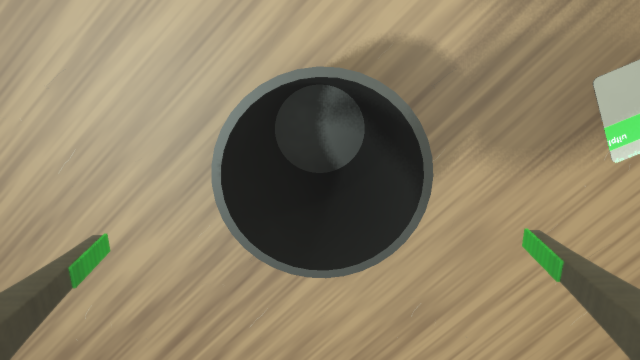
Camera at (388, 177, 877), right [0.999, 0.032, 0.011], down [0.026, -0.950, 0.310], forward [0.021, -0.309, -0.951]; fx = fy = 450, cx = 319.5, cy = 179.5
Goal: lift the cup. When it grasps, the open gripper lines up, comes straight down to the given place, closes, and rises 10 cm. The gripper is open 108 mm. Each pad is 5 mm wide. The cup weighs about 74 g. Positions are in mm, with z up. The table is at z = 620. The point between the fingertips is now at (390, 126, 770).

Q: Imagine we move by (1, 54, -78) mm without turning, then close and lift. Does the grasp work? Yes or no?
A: No
